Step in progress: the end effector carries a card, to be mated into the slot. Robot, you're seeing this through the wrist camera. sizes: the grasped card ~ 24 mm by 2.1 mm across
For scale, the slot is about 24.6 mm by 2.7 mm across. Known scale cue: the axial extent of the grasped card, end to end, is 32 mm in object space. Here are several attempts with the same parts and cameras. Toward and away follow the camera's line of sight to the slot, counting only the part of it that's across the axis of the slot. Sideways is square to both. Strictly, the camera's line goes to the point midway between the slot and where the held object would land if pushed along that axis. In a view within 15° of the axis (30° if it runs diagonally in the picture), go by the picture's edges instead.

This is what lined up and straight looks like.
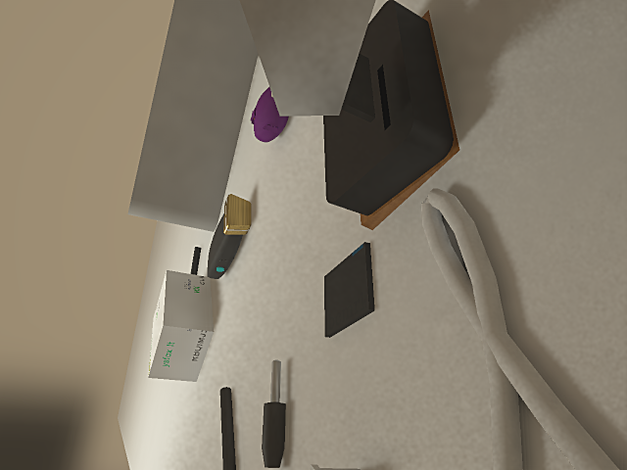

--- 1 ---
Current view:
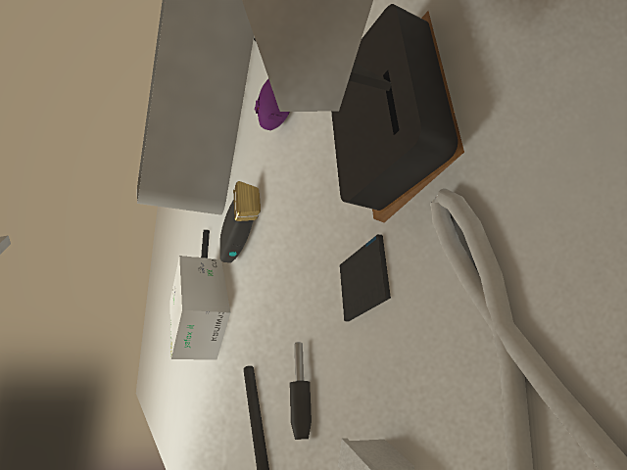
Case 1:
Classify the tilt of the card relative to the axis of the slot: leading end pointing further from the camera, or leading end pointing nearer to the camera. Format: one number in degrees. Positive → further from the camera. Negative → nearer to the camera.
4

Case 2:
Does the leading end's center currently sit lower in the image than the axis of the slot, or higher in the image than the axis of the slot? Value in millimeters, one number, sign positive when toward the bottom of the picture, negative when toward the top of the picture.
-4.8

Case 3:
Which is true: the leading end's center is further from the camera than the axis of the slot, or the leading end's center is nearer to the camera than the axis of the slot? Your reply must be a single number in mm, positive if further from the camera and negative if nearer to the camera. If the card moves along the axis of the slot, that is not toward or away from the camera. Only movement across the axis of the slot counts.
-3.9

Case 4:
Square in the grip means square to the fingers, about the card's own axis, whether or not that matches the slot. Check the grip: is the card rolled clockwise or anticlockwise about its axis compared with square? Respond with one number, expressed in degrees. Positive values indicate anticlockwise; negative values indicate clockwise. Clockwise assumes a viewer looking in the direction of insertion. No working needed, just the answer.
30

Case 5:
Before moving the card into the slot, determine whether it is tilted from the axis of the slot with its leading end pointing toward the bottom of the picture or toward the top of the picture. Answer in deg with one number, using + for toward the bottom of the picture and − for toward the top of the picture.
-6

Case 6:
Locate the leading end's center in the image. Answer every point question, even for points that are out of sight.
(369, 74)

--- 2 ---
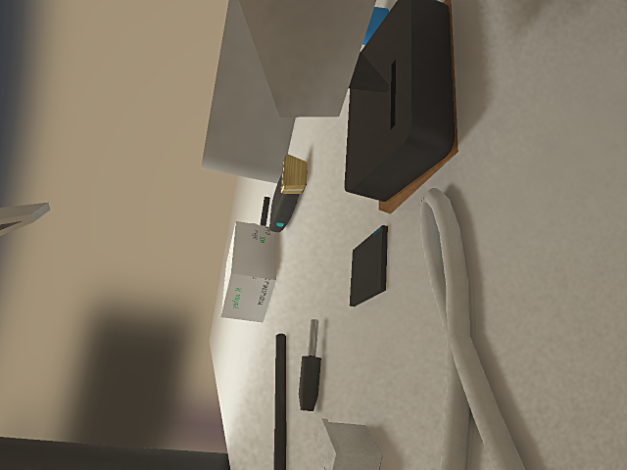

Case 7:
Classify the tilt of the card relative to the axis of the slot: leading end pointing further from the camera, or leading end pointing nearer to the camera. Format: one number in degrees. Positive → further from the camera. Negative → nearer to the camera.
10

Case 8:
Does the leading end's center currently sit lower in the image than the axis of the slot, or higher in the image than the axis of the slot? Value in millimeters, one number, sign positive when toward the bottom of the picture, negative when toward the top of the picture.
-4.4

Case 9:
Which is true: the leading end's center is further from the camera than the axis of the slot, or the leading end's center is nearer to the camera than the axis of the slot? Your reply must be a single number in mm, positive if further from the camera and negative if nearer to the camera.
-4.5

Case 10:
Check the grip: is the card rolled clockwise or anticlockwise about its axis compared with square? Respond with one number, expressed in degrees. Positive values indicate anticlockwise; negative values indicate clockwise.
18

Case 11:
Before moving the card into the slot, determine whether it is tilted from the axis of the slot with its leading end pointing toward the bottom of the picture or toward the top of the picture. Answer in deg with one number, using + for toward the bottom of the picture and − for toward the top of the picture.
-10

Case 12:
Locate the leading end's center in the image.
(371, 68)

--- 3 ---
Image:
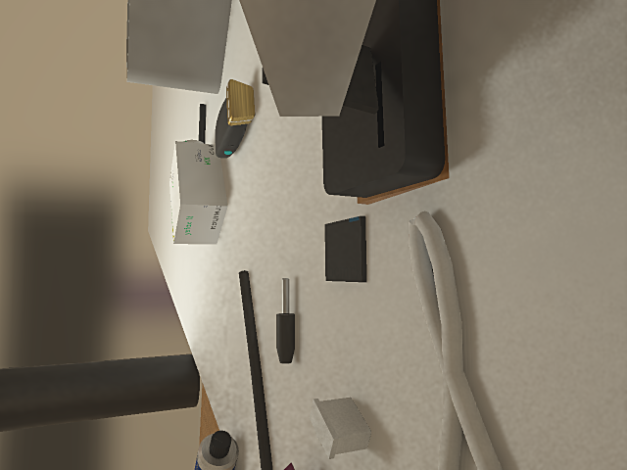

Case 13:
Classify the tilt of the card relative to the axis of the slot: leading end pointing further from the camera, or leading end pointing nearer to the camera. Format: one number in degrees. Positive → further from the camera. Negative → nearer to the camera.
-11

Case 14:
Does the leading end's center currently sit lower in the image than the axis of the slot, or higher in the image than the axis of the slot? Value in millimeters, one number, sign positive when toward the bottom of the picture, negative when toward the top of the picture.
-6.1

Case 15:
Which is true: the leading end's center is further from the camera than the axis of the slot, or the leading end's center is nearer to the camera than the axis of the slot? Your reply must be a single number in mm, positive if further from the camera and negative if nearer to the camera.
2.6

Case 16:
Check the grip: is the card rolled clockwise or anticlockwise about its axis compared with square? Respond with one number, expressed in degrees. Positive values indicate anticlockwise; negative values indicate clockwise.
-1

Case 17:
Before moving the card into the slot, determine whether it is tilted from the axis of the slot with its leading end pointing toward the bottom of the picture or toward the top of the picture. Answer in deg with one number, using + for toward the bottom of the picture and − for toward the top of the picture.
3

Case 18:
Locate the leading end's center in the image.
(373, 79)

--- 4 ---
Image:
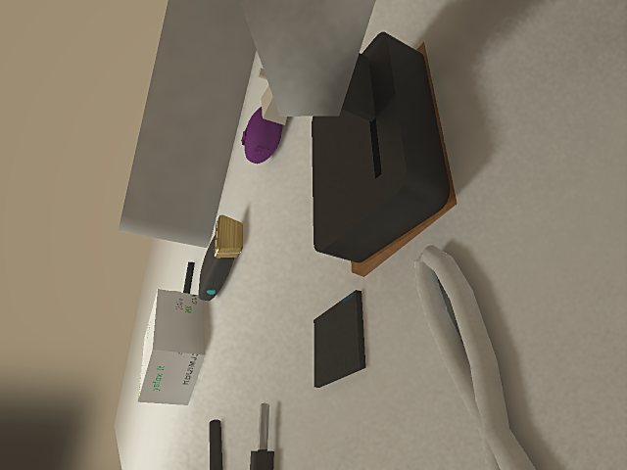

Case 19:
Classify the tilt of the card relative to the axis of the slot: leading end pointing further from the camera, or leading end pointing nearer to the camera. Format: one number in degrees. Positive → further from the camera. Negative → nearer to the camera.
1

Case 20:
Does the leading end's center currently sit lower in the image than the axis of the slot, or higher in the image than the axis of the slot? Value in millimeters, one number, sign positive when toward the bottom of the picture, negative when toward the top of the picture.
-11.8

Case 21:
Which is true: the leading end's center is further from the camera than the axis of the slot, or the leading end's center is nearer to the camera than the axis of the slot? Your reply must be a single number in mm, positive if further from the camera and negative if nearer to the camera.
14.3

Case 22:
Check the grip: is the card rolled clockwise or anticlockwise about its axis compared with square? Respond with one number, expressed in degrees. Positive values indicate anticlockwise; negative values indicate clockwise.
0

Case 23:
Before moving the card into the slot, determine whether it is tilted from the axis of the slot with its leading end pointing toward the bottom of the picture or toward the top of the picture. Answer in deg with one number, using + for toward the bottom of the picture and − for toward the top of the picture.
-1

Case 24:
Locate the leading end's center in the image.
(370, 88)

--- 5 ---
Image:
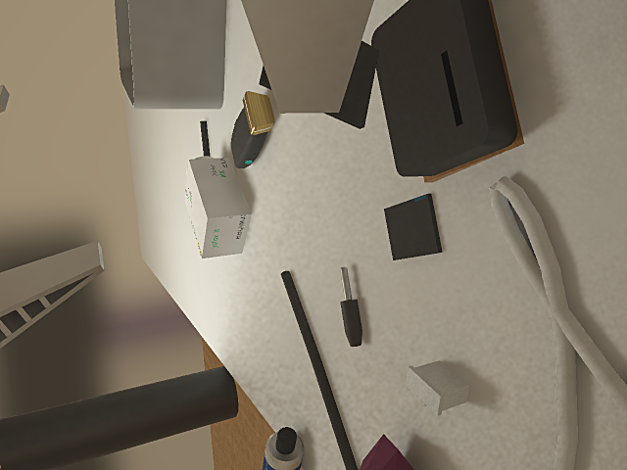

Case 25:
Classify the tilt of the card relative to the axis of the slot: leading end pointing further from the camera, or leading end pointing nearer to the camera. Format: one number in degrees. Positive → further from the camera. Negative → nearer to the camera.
-11

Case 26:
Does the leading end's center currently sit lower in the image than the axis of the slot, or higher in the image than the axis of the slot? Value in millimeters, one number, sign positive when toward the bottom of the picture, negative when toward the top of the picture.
2.7

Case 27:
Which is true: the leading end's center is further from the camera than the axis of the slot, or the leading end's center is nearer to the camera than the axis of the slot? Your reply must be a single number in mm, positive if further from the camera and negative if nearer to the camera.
1.1

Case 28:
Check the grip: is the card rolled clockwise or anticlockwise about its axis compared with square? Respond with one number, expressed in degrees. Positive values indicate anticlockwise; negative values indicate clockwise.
-24

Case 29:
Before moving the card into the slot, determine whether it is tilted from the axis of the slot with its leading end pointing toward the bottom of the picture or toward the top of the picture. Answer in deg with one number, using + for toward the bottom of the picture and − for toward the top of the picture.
18

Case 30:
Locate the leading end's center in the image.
(370, 89)

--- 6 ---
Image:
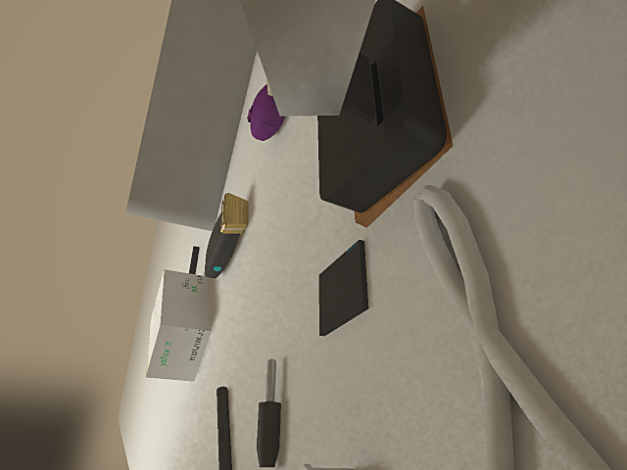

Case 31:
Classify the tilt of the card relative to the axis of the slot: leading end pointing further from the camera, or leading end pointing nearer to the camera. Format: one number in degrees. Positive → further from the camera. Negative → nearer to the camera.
0

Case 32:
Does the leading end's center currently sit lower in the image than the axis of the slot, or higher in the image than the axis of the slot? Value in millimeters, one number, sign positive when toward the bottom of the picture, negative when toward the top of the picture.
0.1

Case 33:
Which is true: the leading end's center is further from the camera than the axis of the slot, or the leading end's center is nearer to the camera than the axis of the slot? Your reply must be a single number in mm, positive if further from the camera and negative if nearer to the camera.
0.0

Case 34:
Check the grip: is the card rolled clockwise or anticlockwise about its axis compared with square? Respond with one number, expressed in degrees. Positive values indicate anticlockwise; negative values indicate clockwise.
0

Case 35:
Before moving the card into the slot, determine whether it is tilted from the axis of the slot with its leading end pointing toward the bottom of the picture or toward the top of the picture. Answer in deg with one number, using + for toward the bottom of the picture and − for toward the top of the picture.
0

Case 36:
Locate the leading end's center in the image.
(370, 89)

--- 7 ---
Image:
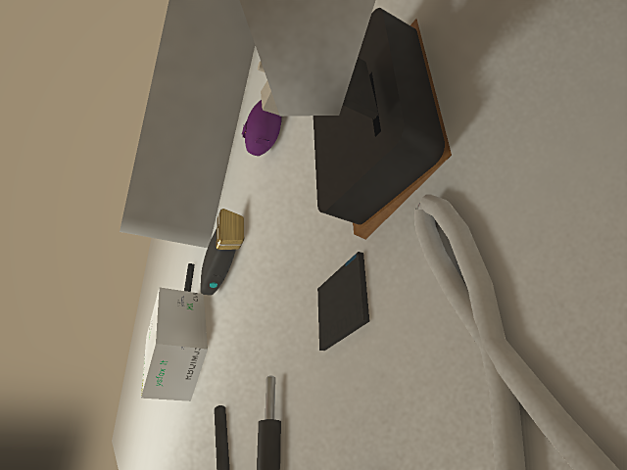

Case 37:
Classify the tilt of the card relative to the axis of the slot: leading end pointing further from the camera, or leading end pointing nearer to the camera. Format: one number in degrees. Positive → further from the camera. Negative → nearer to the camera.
0

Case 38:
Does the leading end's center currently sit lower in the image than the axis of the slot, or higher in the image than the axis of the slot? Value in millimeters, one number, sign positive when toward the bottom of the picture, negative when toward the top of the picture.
-2.9

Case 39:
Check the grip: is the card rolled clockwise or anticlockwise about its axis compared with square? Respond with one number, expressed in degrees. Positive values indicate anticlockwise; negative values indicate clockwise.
7

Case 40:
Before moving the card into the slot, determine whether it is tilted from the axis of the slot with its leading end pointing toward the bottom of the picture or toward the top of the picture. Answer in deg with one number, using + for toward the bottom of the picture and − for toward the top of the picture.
0

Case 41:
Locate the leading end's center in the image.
(370, 89)
